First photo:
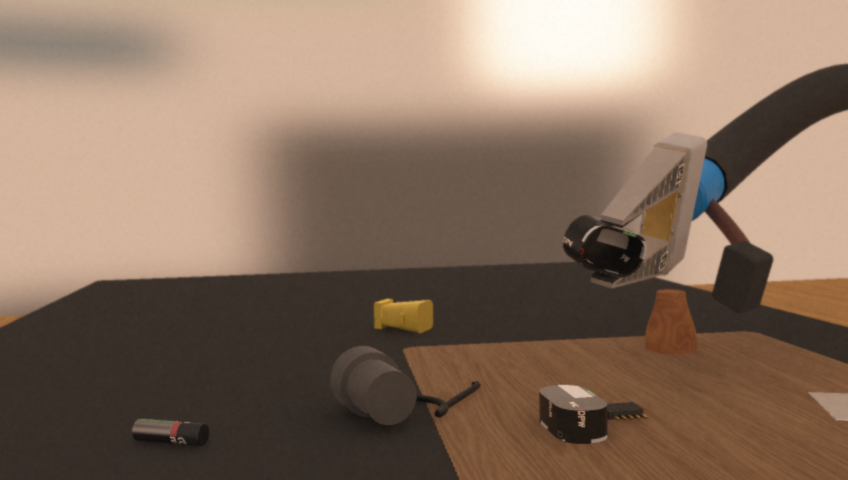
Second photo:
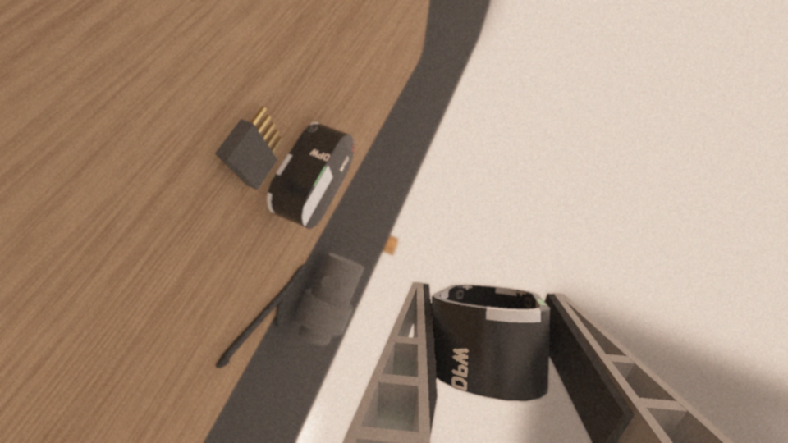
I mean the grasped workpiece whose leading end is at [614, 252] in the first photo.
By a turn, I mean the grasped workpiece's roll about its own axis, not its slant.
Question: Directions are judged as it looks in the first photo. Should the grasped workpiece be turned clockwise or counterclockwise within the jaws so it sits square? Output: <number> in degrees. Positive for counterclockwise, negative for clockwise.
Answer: 20
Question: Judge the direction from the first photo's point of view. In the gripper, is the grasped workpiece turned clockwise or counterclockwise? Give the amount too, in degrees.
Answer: 20° clockwise
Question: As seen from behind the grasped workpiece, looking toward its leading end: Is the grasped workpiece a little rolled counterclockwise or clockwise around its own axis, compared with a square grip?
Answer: Counterclockwise
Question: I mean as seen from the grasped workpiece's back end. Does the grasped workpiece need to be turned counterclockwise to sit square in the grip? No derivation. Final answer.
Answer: No
